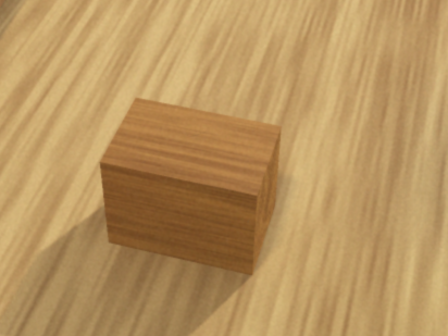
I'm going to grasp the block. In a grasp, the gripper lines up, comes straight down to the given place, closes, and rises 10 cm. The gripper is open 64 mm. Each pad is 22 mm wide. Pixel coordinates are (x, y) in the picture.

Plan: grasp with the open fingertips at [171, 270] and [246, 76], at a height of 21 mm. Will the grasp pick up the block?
Yes
